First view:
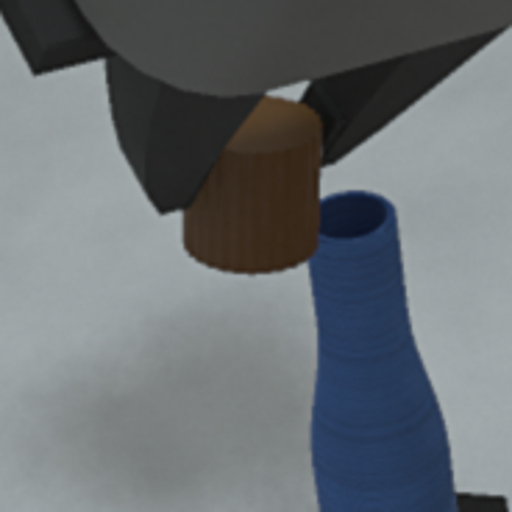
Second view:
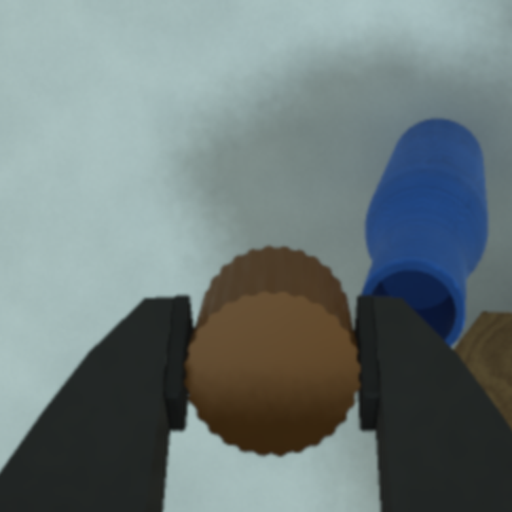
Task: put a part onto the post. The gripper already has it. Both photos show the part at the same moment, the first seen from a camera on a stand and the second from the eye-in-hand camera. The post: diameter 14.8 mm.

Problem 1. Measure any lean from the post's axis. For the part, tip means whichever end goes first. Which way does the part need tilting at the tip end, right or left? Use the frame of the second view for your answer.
Right
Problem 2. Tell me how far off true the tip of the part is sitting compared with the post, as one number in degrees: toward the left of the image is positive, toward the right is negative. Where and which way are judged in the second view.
10°
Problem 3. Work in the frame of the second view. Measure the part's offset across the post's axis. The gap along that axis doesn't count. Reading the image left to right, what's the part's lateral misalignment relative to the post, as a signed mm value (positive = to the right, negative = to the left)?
-17 mm
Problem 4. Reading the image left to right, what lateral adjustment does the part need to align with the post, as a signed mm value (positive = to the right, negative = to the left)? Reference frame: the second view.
+17 mm
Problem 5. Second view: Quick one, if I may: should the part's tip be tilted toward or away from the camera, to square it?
Toward
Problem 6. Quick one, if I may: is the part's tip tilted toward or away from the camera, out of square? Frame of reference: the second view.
Away
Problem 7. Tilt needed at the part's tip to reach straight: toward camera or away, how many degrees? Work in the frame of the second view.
Toward, 4°
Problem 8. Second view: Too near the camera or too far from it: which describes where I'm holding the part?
Too far from it.
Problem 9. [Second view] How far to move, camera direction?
6 mm toward the camera.
